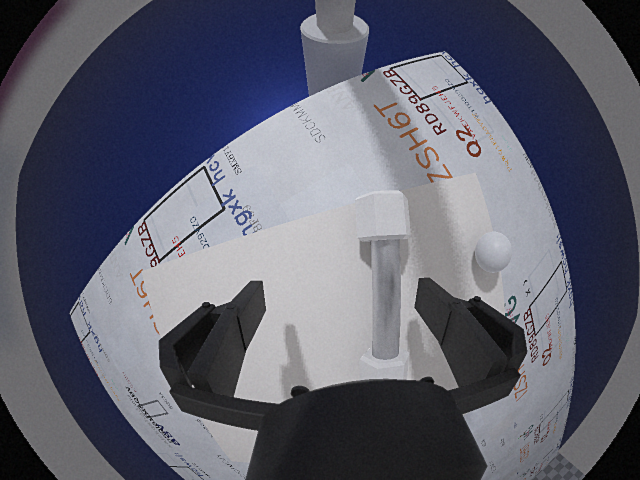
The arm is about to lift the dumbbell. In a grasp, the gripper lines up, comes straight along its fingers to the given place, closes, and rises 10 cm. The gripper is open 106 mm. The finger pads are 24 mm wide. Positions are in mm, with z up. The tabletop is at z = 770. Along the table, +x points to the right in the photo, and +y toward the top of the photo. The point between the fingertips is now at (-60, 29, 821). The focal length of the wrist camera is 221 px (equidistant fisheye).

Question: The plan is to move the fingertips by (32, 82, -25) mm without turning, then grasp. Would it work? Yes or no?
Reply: No

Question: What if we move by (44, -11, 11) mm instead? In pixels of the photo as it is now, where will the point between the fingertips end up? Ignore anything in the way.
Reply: (410, 314)

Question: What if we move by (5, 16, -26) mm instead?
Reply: (346, 269)
